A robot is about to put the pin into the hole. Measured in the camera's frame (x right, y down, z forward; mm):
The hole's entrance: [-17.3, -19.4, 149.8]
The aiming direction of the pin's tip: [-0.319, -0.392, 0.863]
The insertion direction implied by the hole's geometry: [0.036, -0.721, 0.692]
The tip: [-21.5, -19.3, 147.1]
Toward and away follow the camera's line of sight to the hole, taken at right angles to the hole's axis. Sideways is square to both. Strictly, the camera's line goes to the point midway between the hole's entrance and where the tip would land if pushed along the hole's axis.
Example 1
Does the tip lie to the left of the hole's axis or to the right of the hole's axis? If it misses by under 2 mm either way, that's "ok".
left
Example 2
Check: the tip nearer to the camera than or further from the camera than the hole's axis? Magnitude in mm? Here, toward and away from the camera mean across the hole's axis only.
nearer, 1 mm
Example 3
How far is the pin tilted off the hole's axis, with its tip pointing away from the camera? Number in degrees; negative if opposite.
+26
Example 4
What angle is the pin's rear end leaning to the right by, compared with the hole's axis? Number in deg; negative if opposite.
+15
